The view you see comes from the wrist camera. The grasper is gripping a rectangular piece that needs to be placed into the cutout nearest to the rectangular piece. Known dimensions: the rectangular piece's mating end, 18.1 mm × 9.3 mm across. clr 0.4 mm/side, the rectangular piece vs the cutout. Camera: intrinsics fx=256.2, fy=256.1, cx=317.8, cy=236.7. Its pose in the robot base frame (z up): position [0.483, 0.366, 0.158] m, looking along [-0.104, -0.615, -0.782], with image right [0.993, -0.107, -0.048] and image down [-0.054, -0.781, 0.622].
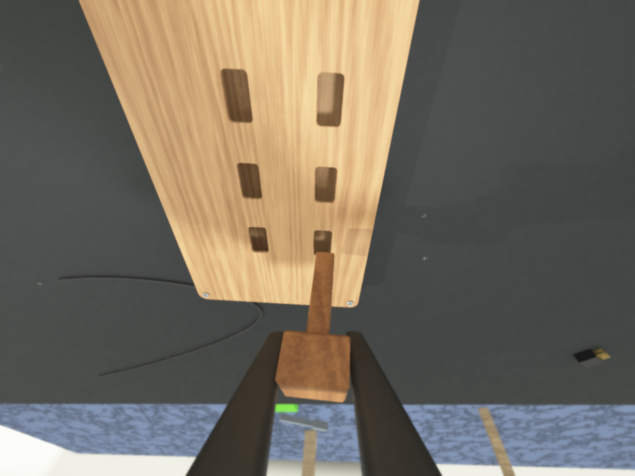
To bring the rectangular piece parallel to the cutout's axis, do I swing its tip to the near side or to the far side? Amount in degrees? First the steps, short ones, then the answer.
Tip at (325, 262)
50 mm back along its center line: (315, 366)
If it were straight, that would be at (321, 356)
The difference has a component of 12.1 px to the far side
At about 1.25 px/mm, that's 12.1 / 1.25 = 9.7 mm
Its tail end leans asin(9.7 / 50) = 11° that way, so its tip points to the near side
Answer: far side, 11°
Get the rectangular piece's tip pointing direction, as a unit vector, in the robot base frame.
[0.07, 0.19, -0.98]
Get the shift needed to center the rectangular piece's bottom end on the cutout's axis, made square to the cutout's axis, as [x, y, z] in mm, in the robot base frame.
[-2.0, -0.1, 0.0]
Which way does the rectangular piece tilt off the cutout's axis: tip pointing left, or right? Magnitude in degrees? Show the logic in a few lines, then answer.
Tip at (325, 262)
50 mm back along its center line: (315, 366)
If it were straight, that would be at (321, 356)
The difference has a component of 5.9 px left
At about 2.6 px/mm, that's 5.9 / 2.6 = 2.3 mm
Its tail end leans asin(2.3 / 50) = 3° that way, so its tip points right
Answer: right, 3°
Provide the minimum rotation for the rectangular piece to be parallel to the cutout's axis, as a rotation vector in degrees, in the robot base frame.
[-11, 4, 0]
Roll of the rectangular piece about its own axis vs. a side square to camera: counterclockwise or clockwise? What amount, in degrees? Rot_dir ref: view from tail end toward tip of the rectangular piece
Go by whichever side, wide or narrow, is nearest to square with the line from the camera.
counterclockwise, 3°
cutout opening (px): (322, 243)
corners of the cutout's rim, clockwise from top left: (314, 230), (332, 231), (330, 256), (313, 255)
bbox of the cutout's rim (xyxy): [313, 230, 332, 256]
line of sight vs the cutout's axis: 40°
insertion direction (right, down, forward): [0.05, -0.62, 0.78]
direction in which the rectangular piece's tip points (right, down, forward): [0.10, -0.76, 0.64]
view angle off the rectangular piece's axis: 55°
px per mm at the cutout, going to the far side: 1.3
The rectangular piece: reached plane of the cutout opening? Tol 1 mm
no
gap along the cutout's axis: 15.5 mm
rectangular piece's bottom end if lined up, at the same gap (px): (321, 263)
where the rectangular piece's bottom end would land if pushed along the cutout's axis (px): (326, 243)
